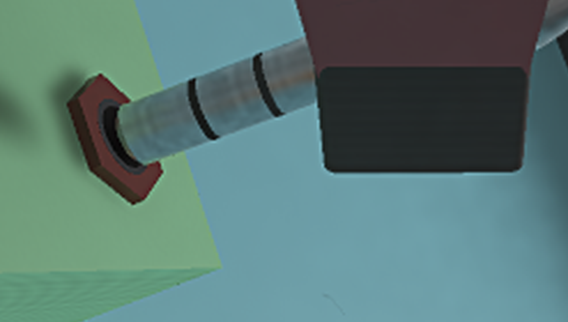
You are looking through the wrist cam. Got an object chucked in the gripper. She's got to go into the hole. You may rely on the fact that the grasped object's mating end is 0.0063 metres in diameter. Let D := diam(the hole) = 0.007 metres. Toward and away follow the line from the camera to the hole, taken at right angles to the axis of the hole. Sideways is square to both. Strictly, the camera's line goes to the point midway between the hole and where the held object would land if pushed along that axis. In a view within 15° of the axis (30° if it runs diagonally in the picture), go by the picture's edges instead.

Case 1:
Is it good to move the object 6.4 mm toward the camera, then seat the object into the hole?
No. That move goes the wrong way. Tilt the object's tail end 3 degrees up in the image and 7 degrees toward the camera, pivoting on its tip. Shift the object 6.4 mm away from the camera. Then push it straight in.

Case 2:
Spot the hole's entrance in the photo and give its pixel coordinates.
(123, 137)

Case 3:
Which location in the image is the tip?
(127, 137)

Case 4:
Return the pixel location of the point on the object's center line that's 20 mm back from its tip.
(297, 75)

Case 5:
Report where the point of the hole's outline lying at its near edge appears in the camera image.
(108, 143)

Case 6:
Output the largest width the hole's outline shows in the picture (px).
68 px

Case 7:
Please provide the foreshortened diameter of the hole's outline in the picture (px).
30 px

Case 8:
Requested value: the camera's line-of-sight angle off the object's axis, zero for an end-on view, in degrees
68 degrees

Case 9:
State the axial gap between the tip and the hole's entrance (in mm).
4.0 mm

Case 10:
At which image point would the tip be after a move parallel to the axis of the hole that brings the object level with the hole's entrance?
(98, 151)

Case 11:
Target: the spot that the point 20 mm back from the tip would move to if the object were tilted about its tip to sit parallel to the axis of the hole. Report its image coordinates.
(285, 66)
